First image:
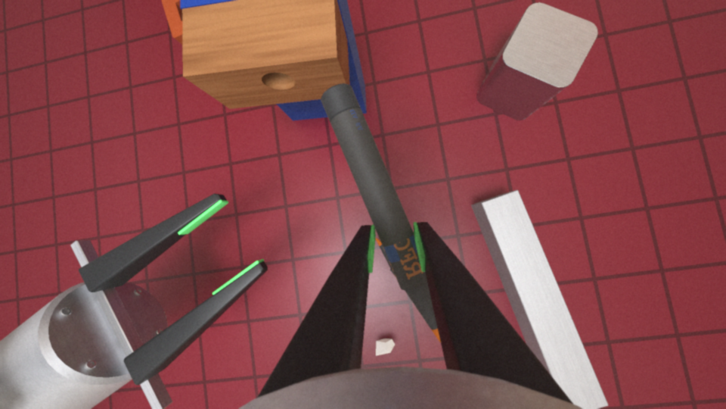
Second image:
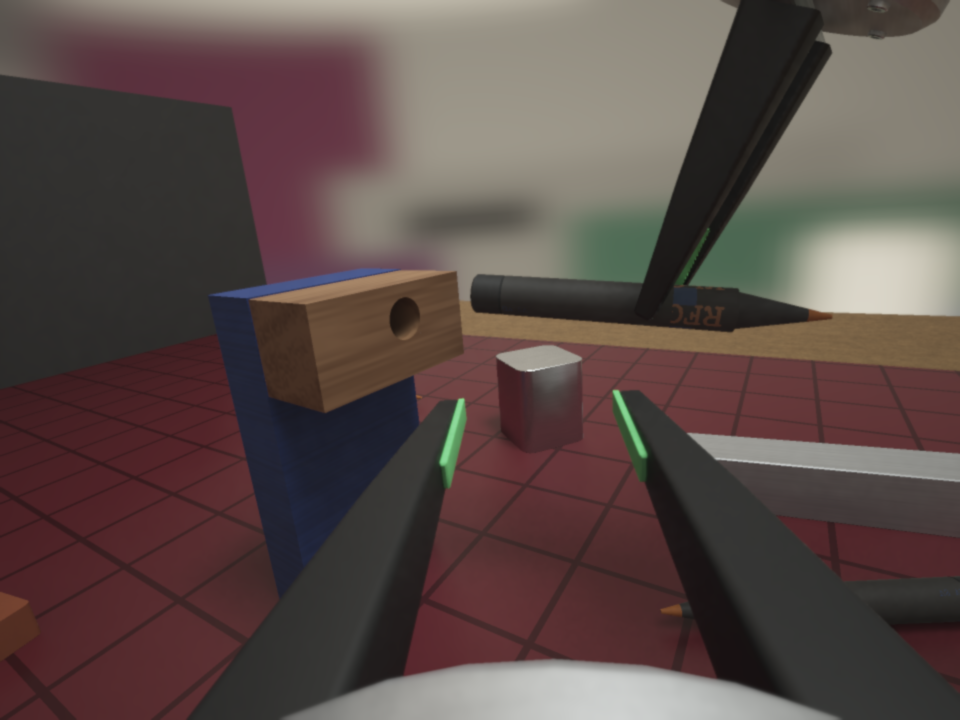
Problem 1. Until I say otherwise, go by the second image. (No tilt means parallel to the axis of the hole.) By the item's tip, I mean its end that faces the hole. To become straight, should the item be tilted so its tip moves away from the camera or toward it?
It should be tilted so its tip moves away from the camera.

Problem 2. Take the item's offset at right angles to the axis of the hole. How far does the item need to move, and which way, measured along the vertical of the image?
13.1 mm toward the bottom

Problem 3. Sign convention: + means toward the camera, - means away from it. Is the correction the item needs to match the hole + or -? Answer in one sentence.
The correction is +.

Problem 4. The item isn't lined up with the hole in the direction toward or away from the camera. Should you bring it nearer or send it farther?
Nearer
